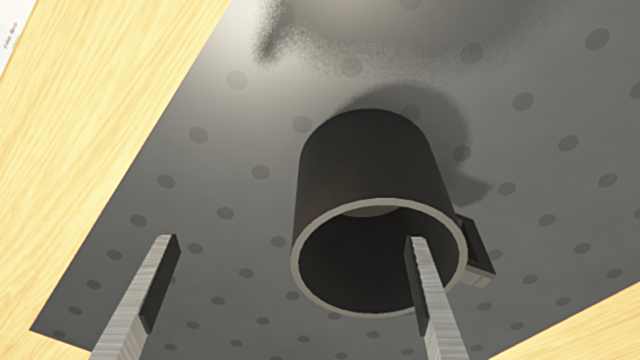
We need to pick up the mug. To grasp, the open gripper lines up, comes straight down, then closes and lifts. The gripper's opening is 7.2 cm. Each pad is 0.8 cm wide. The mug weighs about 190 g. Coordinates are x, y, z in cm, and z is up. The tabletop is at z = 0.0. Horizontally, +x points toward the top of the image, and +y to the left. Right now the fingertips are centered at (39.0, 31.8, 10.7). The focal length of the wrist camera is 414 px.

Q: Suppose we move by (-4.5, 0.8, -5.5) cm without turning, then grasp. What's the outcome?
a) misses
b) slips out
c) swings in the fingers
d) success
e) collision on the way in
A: d

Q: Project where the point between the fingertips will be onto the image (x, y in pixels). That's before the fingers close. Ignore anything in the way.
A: (287, 227)

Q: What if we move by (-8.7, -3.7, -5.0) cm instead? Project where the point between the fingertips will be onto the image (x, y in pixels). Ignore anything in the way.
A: (373, 292)

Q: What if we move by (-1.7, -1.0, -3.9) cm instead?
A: (324, 205)

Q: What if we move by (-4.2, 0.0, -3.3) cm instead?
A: (300, 256)

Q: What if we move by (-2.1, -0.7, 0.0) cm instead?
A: (314, 286)

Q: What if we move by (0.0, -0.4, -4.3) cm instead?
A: (308, 166)

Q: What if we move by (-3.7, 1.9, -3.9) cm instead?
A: (257, 238)
